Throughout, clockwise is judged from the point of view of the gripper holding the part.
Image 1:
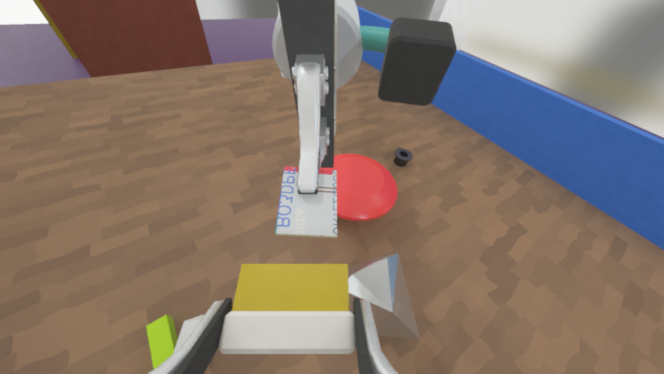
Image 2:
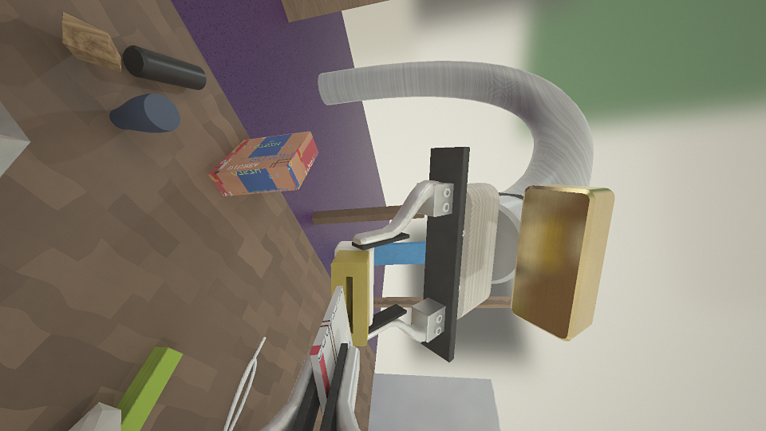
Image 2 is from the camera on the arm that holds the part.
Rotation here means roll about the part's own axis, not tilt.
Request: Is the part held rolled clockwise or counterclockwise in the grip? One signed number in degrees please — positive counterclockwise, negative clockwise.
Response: 9
